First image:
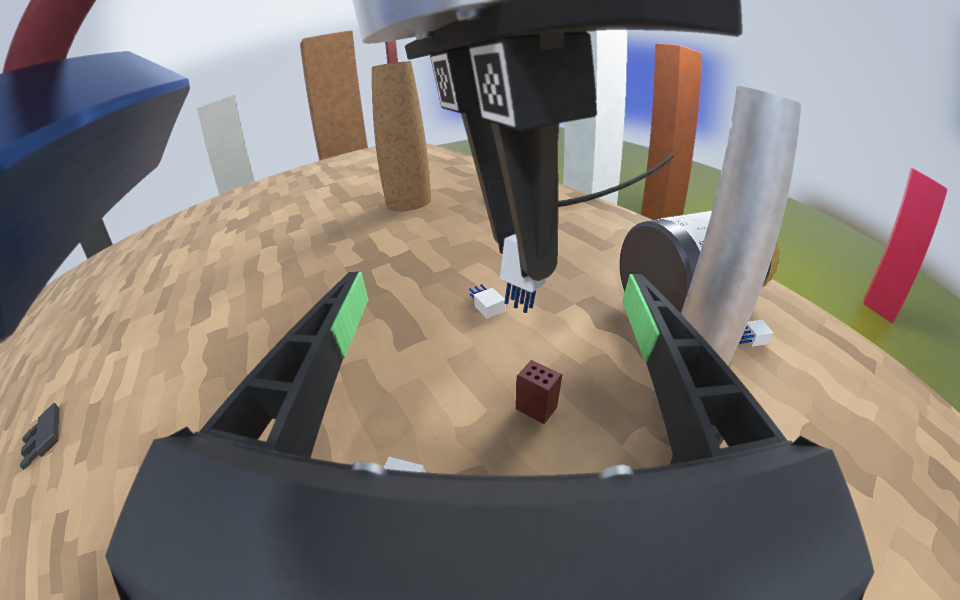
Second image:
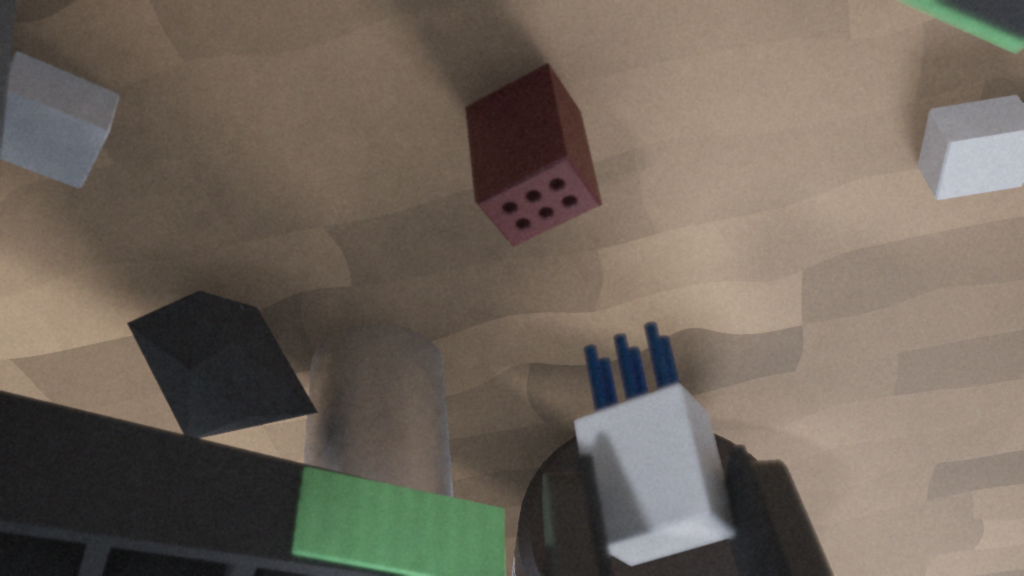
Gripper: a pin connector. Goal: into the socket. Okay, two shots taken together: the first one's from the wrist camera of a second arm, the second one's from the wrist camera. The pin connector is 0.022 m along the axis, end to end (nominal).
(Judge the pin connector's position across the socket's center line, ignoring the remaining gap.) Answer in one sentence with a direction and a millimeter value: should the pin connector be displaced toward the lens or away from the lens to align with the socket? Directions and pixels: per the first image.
It should be displaced 2 mm toward the lens.
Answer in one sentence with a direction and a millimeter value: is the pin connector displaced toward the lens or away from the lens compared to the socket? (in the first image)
It is displaced 2 mm away from the lens.
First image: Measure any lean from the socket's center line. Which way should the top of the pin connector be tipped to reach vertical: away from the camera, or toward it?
toward
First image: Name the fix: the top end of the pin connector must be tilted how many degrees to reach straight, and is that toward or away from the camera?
6 degrees toward the camera
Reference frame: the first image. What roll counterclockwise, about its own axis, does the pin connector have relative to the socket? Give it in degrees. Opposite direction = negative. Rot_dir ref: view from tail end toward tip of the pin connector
1
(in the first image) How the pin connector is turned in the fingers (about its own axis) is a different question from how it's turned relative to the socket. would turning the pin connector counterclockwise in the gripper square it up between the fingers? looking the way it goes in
no
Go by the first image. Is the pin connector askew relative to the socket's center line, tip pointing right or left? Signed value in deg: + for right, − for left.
-7
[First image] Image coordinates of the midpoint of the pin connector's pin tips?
[518, 305]
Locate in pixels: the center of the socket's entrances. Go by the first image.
[539, 374]
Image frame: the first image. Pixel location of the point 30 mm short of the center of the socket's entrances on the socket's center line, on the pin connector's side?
[544, 308]
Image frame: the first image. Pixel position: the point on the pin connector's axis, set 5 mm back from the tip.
[520, 291]
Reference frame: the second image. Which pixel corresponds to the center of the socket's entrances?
[539, 205]
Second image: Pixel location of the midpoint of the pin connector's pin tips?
[626, 343]
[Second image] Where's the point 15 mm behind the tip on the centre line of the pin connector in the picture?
[653, 474]
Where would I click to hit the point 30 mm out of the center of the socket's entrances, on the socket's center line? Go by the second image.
[570, 388]
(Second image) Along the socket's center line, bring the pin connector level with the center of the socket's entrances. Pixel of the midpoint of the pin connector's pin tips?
[587, 166]
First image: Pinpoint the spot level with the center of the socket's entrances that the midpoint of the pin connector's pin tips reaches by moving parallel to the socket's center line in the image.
[517, 369]
